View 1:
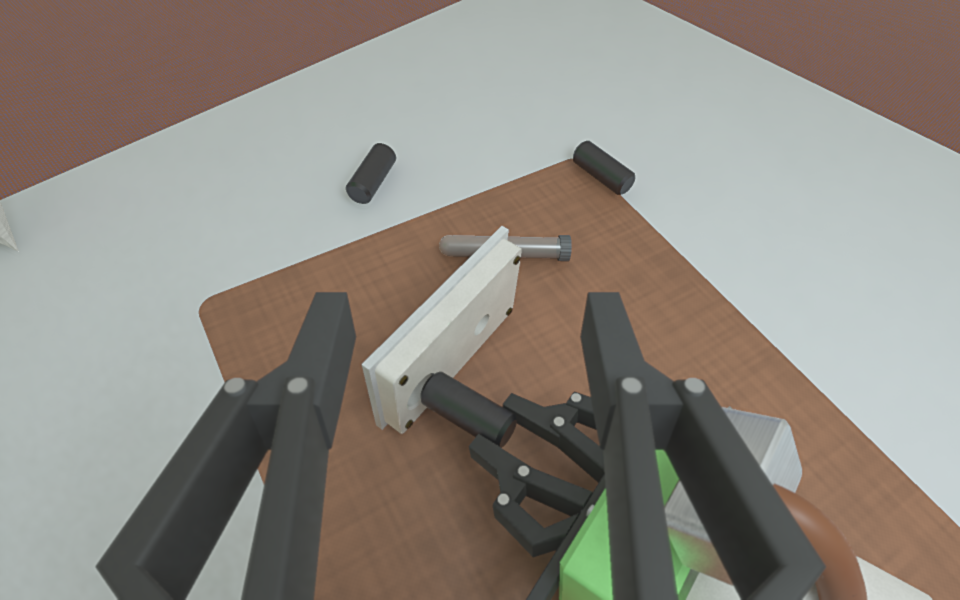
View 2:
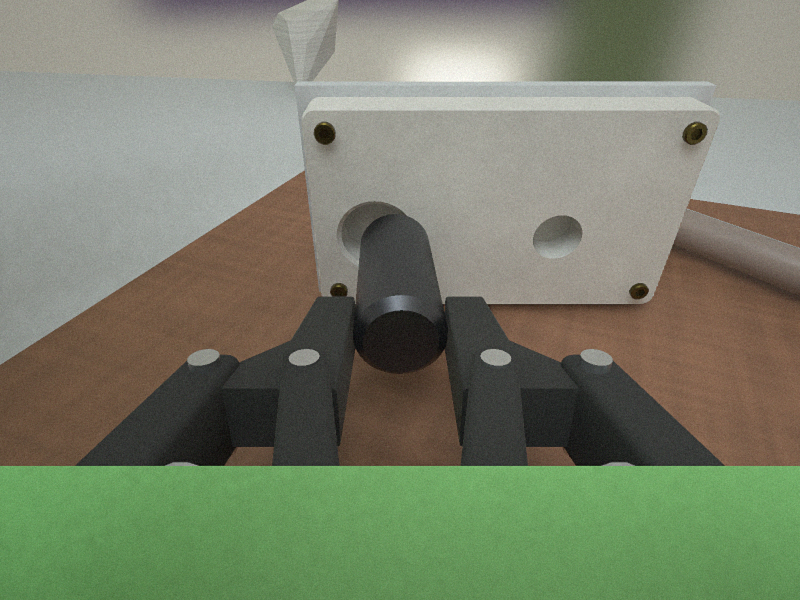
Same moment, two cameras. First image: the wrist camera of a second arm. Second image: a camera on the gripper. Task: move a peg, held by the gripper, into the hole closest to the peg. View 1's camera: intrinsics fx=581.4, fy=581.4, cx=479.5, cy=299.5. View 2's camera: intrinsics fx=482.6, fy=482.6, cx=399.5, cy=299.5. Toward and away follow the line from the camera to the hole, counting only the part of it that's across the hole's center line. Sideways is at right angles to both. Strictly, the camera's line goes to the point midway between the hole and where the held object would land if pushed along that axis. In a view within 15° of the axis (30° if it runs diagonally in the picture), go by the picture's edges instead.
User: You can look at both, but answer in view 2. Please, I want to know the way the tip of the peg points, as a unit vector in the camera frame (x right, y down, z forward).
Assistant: [-0.04, -0.51, 0.86]

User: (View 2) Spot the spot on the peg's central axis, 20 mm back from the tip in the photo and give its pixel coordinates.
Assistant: (396,278)

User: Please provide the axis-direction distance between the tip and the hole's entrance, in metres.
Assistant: 0.0009

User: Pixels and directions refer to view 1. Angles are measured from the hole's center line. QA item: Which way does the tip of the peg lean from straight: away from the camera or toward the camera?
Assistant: The tip leans 4° away from the camera.

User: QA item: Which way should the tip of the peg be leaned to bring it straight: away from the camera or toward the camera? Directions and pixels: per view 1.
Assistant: The tip should be leaned 4° toward the camera.

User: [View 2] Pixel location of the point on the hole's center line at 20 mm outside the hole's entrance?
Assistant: (372,277)

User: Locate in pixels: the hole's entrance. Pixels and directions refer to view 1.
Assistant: (421,391)

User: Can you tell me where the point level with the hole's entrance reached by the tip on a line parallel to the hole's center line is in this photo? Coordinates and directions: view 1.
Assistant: (428,385)

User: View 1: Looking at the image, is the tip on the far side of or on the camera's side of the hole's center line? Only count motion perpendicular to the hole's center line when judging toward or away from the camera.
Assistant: Far side

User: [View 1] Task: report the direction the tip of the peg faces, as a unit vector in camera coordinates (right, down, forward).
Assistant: [-0.82, -0.42, 0.38]

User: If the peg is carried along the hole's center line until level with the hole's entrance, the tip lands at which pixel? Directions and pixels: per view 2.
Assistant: (394,242)

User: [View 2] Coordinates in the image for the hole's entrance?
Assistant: (375,237)

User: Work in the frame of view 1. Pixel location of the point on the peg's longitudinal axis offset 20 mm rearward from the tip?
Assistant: (462,406)

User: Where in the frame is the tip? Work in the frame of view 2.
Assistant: (394,243)

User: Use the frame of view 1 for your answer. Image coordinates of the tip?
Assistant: (429,386)

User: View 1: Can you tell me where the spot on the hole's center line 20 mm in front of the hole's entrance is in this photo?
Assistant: (453,414)
